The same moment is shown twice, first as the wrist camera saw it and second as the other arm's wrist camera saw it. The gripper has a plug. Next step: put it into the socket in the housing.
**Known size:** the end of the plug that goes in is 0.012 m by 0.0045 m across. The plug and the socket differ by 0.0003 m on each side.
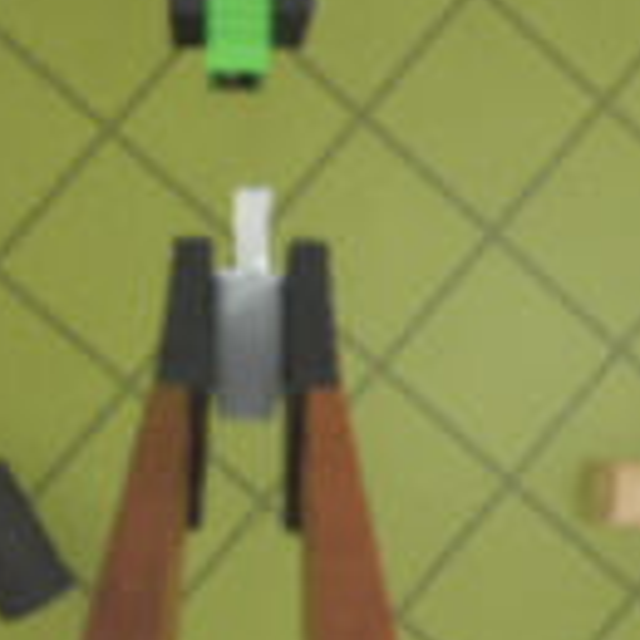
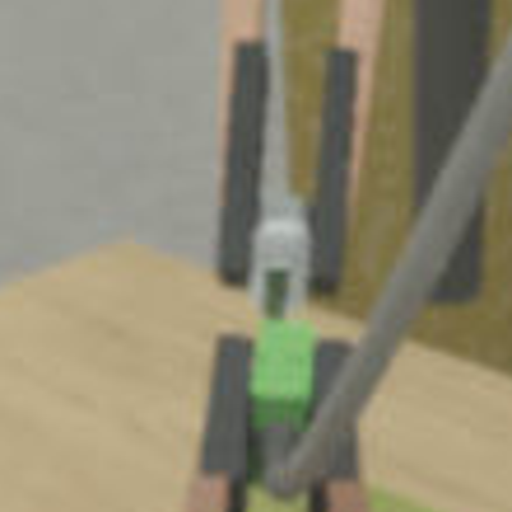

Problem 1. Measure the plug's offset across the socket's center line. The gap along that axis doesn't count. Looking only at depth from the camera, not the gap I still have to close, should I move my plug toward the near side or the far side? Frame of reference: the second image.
Toward the far side.
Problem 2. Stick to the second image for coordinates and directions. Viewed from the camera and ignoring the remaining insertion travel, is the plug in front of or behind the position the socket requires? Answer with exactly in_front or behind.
in_front
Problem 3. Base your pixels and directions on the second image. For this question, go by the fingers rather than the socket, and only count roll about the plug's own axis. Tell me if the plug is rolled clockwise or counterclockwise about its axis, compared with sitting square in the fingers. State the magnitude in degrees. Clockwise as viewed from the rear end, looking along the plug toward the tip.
0 degrees
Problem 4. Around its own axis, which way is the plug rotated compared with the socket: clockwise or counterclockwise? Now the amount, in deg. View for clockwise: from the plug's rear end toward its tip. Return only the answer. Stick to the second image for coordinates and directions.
Counterclockwise, 1 degree
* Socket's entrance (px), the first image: [236, 81]
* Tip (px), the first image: [252, 192]
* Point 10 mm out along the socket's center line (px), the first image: [234, 148]
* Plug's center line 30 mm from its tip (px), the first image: [246, 399]
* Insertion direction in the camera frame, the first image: [0.03, -1.00, -0.02]
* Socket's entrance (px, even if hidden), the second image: [286, 366]
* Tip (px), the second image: [276, 297]
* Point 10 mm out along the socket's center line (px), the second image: [289, 339]
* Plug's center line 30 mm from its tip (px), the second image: [284, 233]
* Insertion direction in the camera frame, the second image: [-0.05, 0.52, -0.85]
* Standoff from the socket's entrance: 16.9 mm
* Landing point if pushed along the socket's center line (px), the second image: [270, 340]
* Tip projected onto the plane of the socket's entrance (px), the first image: [255, 75]
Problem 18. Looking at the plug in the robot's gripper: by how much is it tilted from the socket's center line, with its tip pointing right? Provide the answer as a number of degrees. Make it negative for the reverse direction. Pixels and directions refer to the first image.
0
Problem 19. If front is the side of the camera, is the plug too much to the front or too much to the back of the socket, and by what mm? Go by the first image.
Too much to the front, 4.4 mm.
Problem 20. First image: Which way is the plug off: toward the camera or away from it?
Toward the camera, 4.4 mm.
